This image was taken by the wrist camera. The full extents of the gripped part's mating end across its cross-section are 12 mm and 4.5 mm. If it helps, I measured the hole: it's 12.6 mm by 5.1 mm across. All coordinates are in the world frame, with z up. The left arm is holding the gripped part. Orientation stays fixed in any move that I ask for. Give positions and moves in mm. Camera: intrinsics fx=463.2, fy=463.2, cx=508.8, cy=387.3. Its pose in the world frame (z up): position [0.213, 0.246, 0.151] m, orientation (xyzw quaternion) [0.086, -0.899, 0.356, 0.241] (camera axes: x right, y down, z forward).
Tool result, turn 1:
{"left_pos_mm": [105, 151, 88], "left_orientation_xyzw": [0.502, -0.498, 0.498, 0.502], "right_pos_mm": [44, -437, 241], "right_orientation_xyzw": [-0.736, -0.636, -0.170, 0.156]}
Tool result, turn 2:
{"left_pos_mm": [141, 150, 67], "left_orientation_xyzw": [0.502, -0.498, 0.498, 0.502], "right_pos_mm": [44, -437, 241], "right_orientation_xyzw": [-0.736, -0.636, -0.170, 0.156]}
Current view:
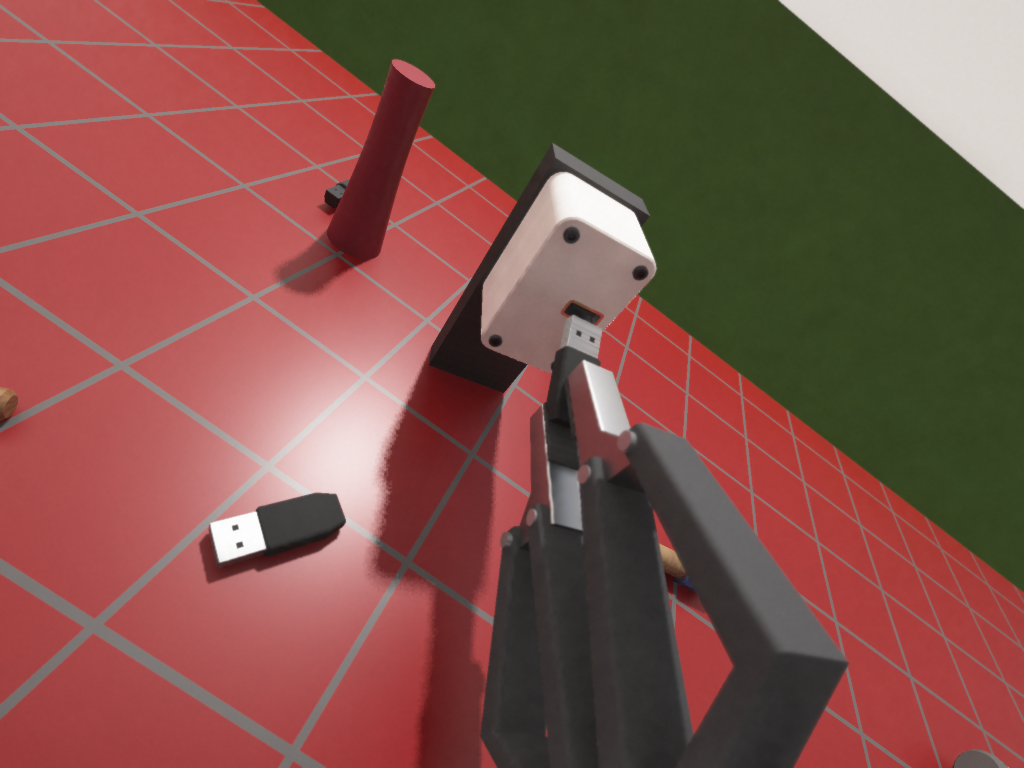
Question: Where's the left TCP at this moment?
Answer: [141, 150, 67]

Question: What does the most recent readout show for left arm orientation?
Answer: [0.502, -0.498, 0.498, 0.502]

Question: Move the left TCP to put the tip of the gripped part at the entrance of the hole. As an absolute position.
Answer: [140, 143, 66]

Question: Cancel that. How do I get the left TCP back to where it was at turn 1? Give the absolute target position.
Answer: [105, 151, 88]
